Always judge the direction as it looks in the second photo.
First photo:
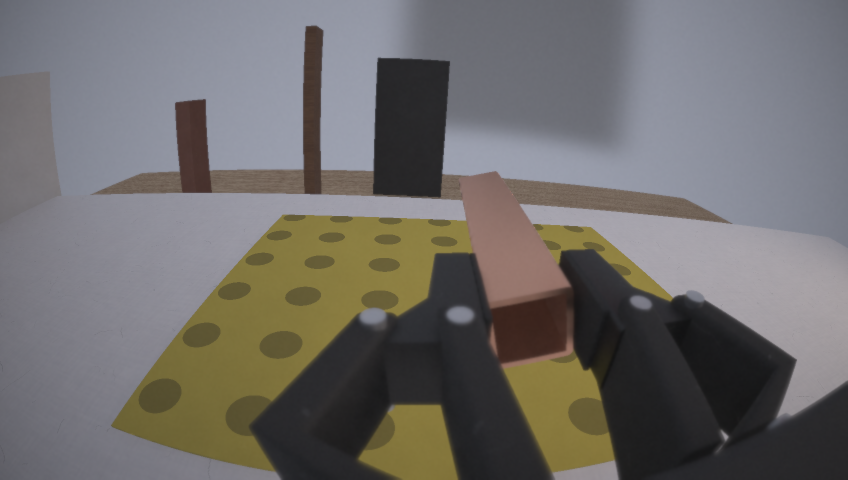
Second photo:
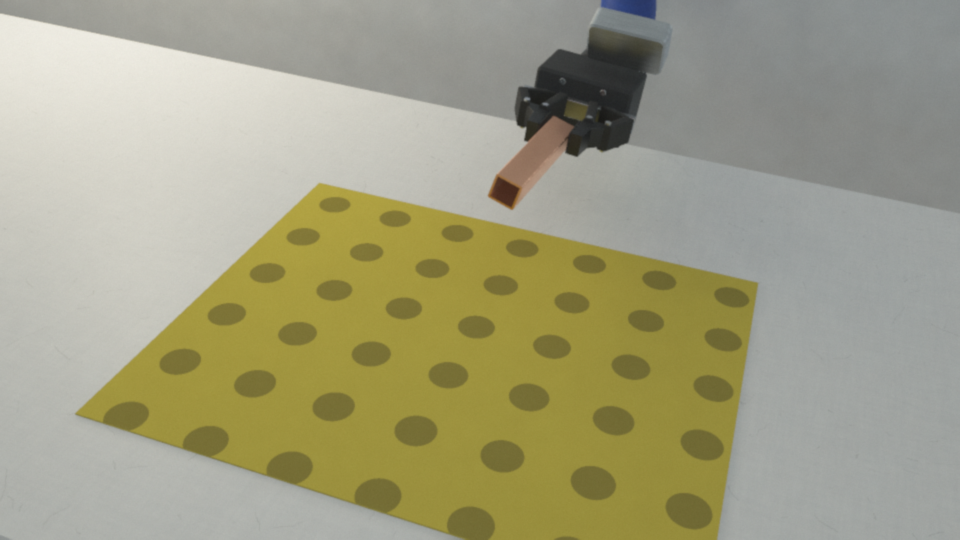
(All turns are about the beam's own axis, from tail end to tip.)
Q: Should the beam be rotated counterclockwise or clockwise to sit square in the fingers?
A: Counterclockwise
